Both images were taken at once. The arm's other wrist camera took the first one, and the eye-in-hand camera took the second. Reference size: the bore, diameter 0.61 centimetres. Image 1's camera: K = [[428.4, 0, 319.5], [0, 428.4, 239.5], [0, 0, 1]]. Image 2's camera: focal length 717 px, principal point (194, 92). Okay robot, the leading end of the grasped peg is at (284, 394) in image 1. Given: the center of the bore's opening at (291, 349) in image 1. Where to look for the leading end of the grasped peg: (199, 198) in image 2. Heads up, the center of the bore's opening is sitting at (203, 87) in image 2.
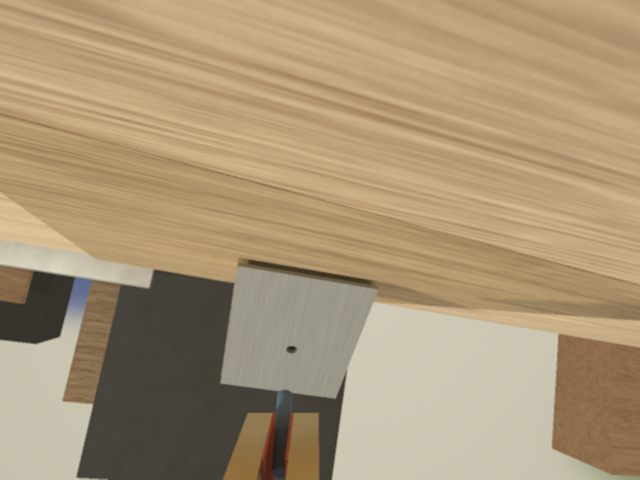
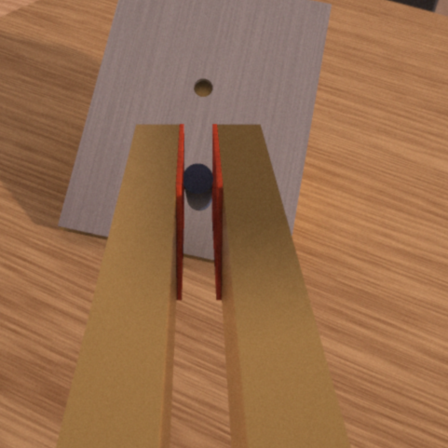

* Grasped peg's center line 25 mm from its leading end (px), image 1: (281, 459)
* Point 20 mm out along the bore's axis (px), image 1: (289, 380)
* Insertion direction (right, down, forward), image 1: [-0.01, -0.57, 0.82]
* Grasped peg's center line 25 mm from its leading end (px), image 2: (198, 181)
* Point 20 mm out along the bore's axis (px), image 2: (203, 66)
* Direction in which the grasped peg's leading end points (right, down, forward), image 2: [0.02, 0.26, 0.96]
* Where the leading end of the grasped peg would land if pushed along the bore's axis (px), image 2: (198, 230)
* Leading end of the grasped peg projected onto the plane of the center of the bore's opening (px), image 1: (292, 287)
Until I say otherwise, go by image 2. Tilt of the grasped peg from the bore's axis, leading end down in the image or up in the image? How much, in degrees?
Up, 2°
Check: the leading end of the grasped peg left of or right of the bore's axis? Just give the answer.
Left
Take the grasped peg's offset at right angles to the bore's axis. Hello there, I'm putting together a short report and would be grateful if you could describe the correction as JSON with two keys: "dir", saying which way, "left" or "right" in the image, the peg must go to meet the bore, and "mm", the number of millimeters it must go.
{"dir": "right", "mm": 2}
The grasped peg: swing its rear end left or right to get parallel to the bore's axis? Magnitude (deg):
Right, 1°
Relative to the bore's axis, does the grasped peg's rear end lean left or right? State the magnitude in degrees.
Left, 1°
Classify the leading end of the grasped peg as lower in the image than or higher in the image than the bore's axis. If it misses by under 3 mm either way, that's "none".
Lower
